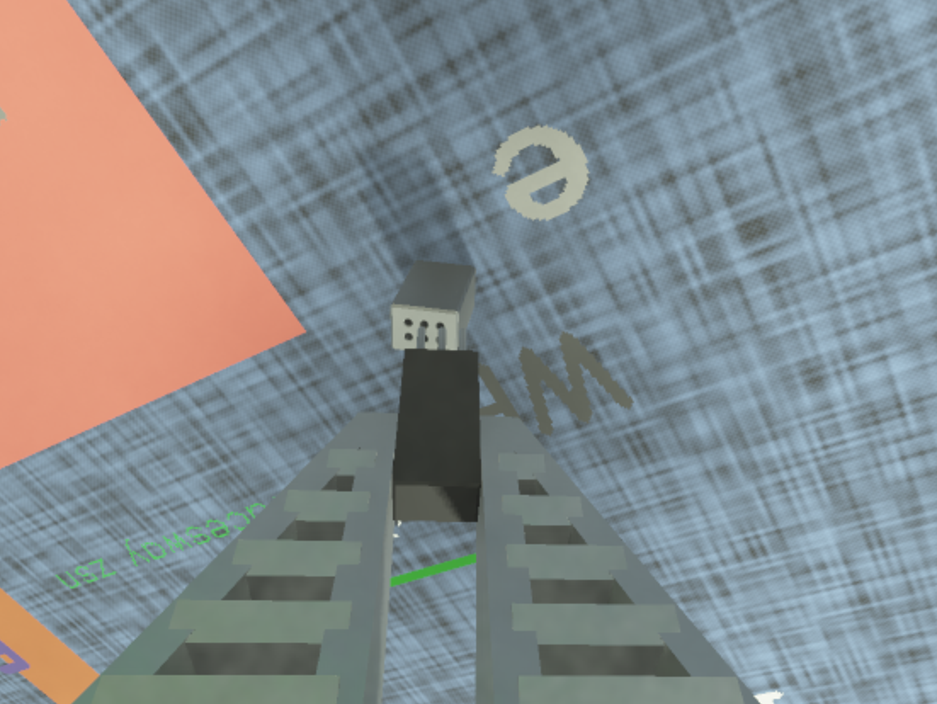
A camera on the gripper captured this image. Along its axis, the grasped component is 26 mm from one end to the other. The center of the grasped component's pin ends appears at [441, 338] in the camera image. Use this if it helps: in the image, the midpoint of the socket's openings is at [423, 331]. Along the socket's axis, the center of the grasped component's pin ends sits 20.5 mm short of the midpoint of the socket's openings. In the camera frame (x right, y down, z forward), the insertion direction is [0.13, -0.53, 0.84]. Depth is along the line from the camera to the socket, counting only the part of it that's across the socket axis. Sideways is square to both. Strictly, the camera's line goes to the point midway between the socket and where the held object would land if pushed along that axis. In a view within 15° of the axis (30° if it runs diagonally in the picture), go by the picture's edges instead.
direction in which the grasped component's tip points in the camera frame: [-0.04, -0.65, 0.76]
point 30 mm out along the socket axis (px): [371, 451]
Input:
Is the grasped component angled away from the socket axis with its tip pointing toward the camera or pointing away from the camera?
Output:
toward
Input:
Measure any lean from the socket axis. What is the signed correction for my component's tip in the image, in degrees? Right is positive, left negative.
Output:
12°
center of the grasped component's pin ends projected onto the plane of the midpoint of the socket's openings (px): [469, 268]
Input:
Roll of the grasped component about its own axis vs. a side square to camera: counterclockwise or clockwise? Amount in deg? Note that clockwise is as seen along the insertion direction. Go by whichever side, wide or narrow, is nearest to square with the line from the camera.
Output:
0°
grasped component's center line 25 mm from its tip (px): [436, 493]
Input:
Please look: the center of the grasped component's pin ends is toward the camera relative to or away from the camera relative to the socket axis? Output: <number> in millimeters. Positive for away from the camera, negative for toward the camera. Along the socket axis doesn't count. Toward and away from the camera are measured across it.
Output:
-13.2
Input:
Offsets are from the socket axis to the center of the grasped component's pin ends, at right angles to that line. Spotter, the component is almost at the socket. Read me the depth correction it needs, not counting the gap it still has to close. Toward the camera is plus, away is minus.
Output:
-13.2 mm
